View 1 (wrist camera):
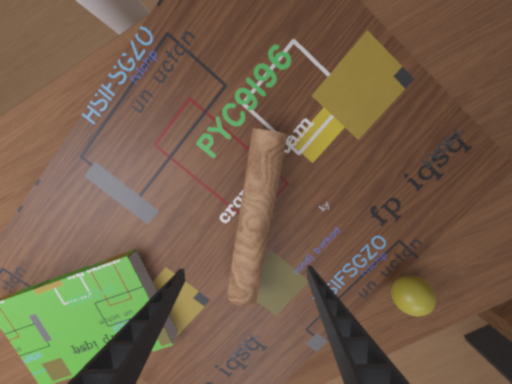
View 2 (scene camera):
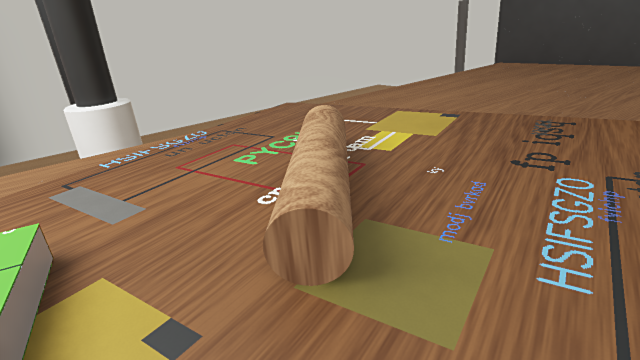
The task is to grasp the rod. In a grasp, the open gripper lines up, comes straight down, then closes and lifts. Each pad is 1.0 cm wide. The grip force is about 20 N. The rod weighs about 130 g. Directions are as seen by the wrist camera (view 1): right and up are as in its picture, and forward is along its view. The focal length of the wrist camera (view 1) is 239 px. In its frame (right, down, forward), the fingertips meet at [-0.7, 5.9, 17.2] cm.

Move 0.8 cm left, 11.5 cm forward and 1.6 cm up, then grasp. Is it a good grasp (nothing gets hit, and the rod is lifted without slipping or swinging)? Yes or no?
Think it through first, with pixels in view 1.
Open fingertips: [206, 228] and [280, 226]
Their height above the table: 0.6 cm
Way in: clear.
The fingers overlap it by 3.2 cm from their tips.
Width at the pads: 4.0 cm
Once gripped, the pads press on it about 10° from head-on.
Weight: about 130 g
Center of mass: [255, 219], 1.4 cm horizontally from the middle of where it's gripped
The pads can hold that.
Answer: Yes
